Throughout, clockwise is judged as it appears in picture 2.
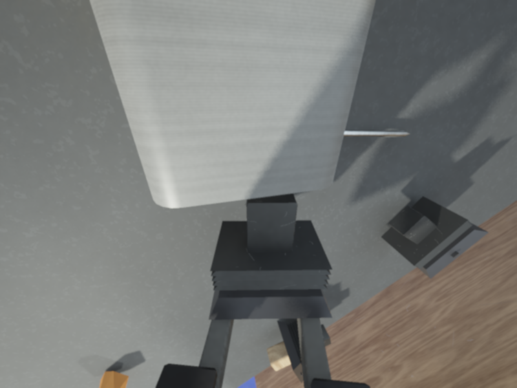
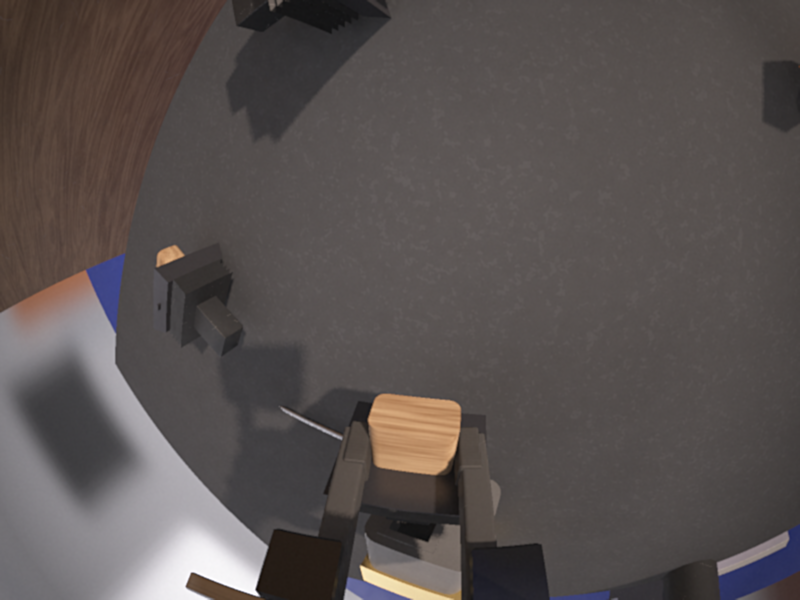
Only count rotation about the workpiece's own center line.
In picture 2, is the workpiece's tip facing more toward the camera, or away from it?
away
